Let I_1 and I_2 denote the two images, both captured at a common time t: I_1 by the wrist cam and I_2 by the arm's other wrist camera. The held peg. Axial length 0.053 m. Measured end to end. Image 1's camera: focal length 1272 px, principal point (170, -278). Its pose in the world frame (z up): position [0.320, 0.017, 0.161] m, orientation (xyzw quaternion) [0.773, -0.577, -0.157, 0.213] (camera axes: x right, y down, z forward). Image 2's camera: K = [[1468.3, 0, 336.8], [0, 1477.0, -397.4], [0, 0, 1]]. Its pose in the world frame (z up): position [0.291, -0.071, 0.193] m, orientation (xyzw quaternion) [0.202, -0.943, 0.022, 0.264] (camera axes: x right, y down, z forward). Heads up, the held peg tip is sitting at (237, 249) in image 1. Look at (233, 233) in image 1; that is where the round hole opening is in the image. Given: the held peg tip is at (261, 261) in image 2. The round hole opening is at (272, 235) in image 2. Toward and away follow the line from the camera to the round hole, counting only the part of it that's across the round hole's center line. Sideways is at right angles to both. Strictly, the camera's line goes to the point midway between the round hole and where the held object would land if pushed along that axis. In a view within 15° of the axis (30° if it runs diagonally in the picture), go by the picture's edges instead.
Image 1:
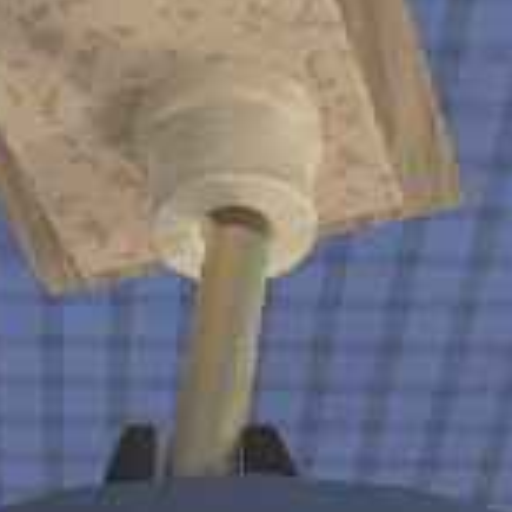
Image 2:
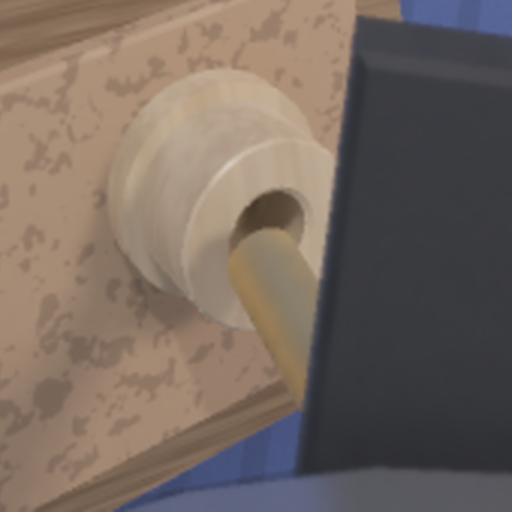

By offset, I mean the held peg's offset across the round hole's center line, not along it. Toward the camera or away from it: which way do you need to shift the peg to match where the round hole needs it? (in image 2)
Away

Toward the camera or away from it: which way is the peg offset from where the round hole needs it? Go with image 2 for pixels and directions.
Toward

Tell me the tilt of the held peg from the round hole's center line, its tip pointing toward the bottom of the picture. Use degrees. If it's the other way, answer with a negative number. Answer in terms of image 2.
-10

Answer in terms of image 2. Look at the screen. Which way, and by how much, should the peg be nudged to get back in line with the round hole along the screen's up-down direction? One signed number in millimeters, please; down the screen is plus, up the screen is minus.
-2.6 mm

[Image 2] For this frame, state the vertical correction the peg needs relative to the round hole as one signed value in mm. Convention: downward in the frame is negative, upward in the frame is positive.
+2.6 mm
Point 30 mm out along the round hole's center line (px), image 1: (246, 478)
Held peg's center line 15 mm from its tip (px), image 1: (219, 360)
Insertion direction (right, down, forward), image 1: [0.00, -0.51, 0.86]
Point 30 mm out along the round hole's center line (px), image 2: (426, 378)
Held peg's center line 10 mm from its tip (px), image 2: (299, 325)
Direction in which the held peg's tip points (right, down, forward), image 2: [-0.42, -0.24, 0.88]
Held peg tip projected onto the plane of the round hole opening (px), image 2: (238, 238)
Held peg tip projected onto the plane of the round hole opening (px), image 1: (235, 210)

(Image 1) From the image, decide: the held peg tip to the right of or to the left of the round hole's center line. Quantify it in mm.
0.4 mm right

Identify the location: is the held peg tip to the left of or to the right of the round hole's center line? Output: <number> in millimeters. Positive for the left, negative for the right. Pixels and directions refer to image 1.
-0.4
